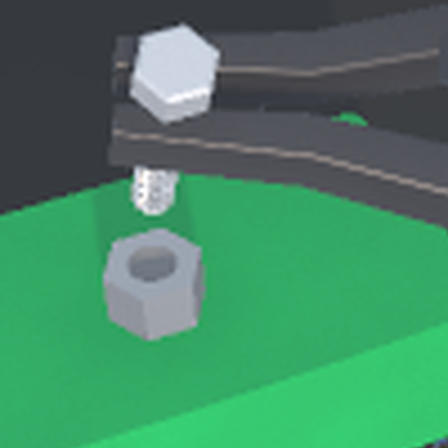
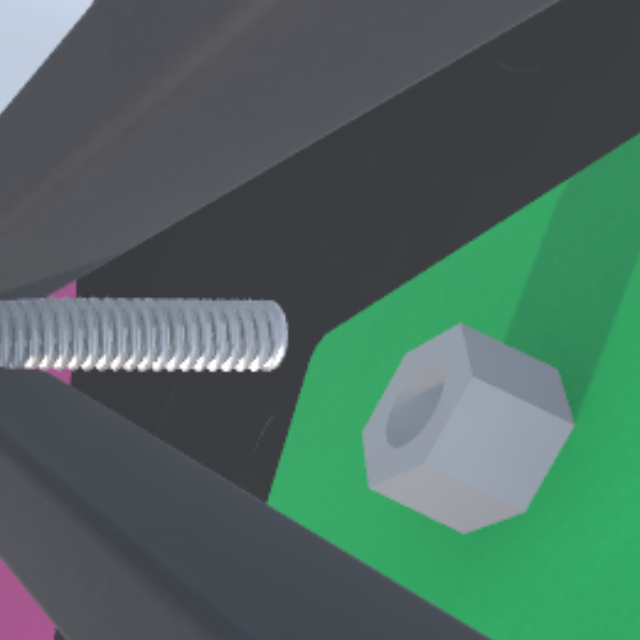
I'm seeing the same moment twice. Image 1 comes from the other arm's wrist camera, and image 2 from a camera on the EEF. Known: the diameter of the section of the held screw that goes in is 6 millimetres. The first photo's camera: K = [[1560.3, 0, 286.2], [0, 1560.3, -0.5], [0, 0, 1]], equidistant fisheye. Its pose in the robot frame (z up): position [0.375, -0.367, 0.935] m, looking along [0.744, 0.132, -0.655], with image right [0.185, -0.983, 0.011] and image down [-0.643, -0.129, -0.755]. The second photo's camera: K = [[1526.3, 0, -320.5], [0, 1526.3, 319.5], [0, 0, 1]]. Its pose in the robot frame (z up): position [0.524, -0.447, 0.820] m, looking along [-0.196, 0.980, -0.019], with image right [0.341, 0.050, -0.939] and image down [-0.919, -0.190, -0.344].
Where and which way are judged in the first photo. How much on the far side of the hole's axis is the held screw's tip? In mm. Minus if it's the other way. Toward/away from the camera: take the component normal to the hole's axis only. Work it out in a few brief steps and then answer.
The first photo: tip at [152, 195], hole at [152, 263]
The second photo: tip at [270, 335], hole at [414, 406]
Let g be the gap along the axis, d the offset away from the first photo's camera, and s the offset to the right in the first photo
s ≈ 1.2 mm
In the first photo it looks 9.4 mm out along the axis: 0.71 g + 0.7 d = 9.4
In the second photo it looks -0.1 mm across the axis (down is positive): -0.96 d - 0.29 s = -0.1
Solving: g = 13.5 mm, d = -0.3 mm
Answer: -0.3
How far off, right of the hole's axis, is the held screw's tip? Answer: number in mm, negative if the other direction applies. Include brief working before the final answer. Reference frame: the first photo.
Tip at [152, 195], hole at [152, 263]
Gap along the axis ≈ 13.5 mm
Pushed straight in, it lands at [160, 263]
Its miss has a component of 7.9 px right
Scale that way ≈ 6.83 px/mm
Offset = 7.9 / 6.83 = 1.2 mm
Answer: 1.2
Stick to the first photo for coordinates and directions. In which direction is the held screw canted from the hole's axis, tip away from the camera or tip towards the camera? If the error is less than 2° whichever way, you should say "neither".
away
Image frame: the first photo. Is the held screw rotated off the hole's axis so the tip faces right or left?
left
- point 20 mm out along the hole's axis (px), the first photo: [139, 160]
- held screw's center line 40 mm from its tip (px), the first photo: [175, 67]
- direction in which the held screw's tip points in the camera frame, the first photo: [-0.15, 0.49, 0.86]
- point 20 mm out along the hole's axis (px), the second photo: [193, 300]
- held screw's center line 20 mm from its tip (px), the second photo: [37, 333]
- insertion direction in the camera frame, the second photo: [0.90, 0.44, -0.02]
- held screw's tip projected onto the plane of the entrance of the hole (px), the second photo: [420, 407]
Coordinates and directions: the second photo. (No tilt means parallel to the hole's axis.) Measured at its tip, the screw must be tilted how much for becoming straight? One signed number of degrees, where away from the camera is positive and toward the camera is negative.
-15°
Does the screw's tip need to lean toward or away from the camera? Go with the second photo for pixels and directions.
It needs to lean toward the camera.
